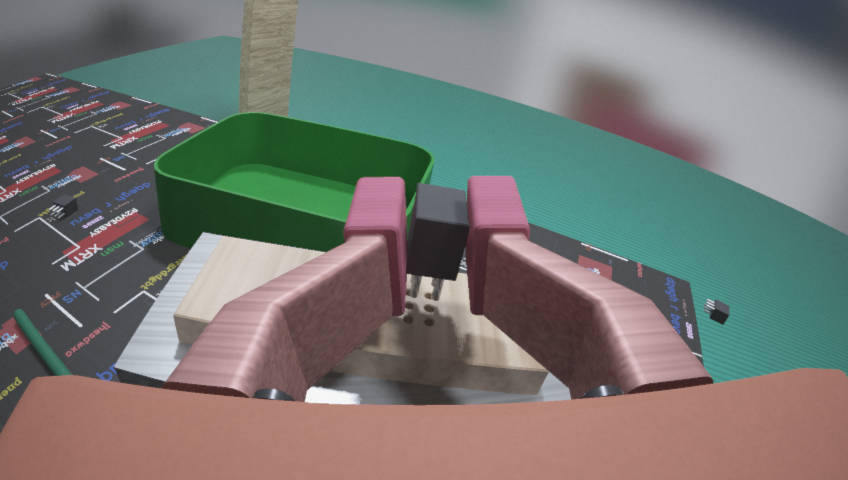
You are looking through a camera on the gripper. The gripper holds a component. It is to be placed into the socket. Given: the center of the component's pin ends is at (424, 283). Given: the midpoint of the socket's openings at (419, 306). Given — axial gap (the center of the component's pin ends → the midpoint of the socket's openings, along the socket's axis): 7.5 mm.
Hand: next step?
It's lined up and straight, so push it straight in.
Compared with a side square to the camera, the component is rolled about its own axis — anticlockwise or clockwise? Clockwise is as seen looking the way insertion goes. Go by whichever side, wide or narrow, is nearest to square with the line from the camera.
Anticlockwise
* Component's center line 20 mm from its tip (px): (440, 211)
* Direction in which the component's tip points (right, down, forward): [-0.17, 0.83, 0.53]
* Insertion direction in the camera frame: [-0.17, 0.83, 0.53]
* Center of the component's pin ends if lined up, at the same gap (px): (424, 283)
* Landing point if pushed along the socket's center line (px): (419, 306)
